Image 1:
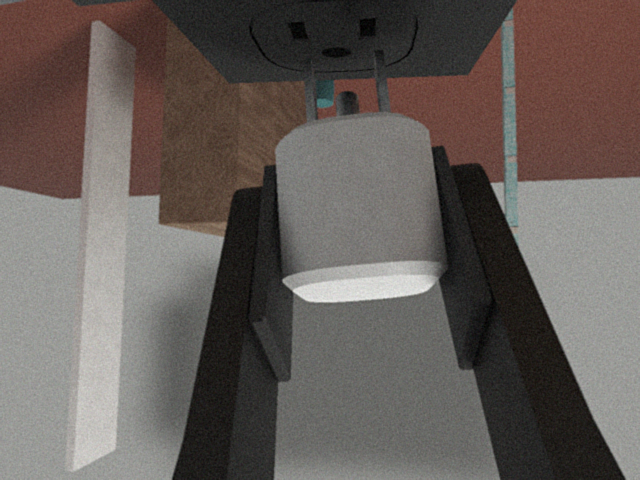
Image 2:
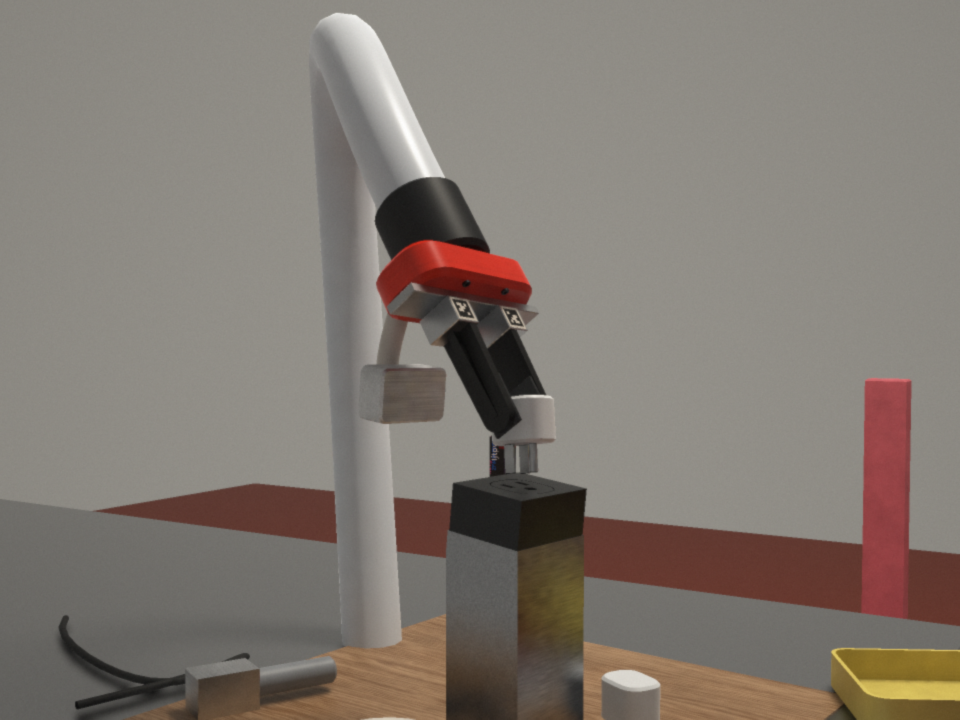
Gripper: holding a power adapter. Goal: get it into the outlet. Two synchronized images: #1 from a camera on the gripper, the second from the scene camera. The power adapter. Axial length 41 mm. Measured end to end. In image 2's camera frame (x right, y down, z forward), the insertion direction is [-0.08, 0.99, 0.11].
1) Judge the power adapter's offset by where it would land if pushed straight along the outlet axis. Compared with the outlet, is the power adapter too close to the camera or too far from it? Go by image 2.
Too far
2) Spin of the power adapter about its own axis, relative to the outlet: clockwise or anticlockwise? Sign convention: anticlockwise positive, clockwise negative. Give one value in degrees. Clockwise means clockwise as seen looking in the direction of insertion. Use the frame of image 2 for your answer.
0
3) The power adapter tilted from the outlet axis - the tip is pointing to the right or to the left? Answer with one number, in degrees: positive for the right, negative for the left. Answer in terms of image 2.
8
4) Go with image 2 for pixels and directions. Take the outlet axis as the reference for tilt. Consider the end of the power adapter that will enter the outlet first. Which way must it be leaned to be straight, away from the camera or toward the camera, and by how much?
Away from the camera, 13°
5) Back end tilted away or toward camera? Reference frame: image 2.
away
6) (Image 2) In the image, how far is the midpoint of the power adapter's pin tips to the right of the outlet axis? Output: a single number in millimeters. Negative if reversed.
1.2
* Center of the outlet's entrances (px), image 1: [334, 42]
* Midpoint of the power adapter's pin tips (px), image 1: [344, 79]
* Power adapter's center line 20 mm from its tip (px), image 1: [354, 176]
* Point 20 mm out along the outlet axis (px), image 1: [334, 146]
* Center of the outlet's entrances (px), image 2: [522, 486]
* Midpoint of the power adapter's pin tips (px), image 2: [525, 473]
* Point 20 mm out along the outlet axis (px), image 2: [525, 450]
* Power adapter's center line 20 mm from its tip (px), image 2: [523, 436]
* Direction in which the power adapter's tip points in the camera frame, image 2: [0.04, 0.99, -0.13]
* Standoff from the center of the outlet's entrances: 7.3 mm
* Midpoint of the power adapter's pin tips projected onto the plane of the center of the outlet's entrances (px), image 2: [524, 486]
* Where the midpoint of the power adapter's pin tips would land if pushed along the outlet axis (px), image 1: [345, 41]
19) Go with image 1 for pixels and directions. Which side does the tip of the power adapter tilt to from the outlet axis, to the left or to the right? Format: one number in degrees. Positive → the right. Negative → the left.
-5
